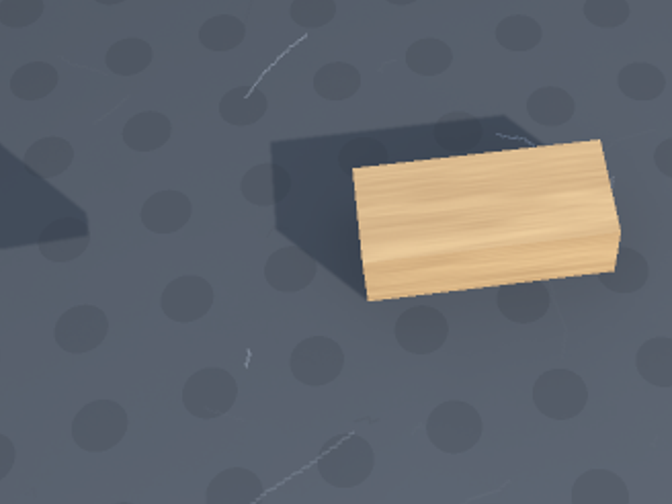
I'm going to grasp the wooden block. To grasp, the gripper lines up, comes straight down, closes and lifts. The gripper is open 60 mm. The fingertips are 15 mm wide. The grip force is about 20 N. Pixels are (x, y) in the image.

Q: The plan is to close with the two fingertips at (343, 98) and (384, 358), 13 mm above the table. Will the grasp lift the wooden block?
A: Yes
